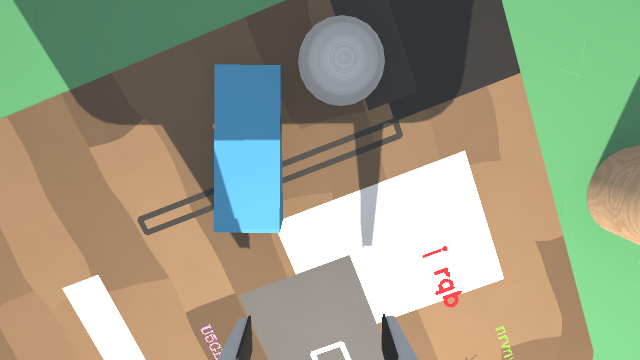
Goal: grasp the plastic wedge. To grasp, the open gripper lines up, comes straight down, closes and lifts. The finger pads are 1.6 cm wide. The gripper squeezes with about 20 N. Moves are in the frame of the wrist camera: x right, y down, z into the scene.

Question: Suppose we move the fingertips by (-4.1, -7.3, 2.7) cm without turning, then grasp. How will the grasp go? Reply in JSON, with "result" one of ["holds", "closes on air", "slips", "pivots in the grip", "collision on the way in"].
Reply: {"result": "holds"}

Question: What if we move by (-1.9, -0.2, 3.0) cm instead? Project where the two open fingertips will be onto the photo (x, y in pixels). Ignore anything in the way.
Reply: (224, 304) and (334, 302)

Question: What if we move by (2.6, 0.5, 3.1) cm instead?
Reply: (313, 317) and (422, 315)
